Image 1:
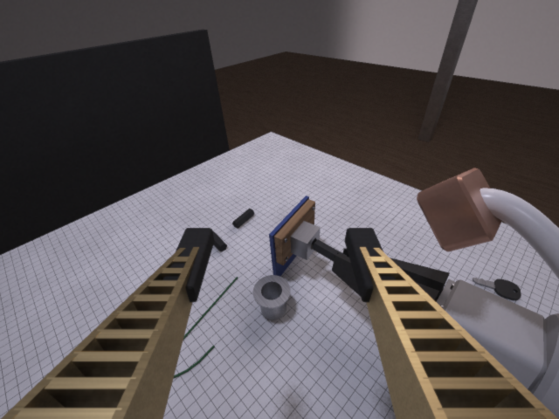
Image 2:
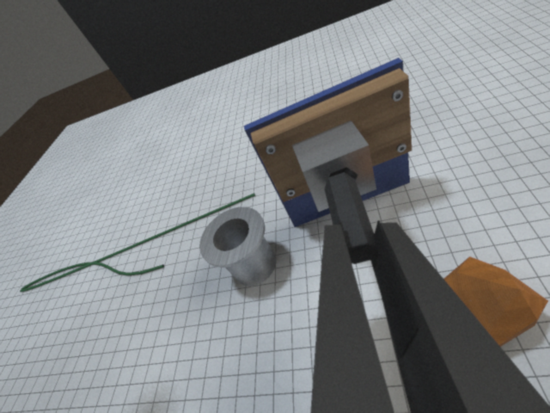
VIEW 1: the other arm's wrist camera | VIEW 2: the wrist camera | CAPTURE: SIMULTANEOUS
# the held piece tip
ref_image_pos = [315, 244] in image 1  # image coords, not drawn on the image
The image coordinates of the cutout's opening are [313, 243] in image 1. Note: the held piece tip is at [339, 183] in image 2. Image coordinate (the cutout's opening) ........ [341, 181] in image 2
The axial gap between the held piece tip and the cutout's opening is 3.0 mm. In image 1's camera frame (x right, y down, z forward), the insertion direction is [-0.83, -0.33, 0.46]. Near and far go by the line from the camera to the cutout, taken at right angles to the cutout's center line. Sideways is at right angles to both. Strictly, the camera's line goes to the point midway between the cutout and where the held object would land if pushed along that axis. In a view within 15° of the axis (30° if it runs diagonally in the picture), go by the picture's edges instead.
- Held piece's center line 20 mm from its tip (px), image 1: [333, 254]
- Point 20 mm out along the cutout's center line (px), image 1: [332, 251]
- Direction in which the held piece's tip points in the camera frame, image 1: [-0.75, -0.41, 0.51]
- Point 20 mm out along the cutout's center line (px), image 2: [360, 216]
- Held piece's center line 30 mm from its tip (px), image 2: [358, 247]
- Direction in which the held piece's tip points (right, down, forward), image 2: [-0.07, -0.74, 0.67]
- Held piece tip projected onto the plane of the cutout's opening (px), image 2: [336, 179]
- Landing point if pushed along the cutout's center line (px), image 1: [312, 243]

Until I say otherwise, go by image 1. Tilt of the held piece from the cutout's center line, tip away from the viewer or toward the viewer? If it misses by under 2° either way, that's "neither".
Away

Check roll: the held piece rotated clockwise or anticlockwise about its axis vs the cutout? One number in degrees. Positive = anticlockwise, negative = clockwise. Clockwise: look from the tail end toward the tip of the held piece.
1

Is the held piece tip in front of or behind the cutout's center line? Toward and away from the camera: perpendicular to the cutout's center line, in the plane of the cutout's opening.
In front

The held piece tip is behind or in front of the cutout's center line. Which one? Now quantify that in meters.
In front, 0.003 m

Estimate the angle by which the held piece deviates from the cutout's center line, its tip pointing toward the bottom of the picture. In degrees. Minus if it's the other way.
-6

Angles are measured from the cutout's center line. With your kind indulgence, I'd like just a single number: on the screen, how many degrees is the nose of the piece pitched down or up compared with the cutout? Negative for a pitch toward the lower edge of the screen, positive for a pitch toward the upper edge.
+6°
